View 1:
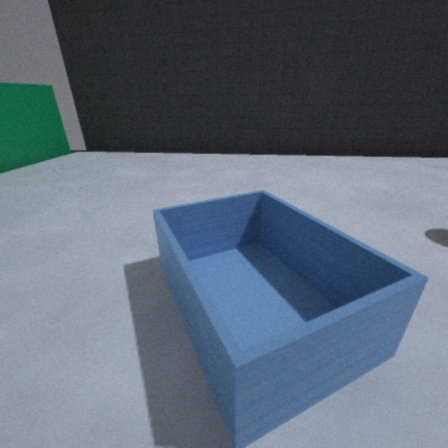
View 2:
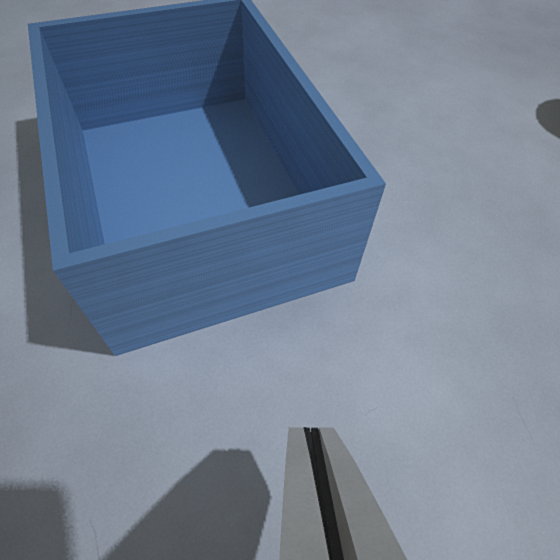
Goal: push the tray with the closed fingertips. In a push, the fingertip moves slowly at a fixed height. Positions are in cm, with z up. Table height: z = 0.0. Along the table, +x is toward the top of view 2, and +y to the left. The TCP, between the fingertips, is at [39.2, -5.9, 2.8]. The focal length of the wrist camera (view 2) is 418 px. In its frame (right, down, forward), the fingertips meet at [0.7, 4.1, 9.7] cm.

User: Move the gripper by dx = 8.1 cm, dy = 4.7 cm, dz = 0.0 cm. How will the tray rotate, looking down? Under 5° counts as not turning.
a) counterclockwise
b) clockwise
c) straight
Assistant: b
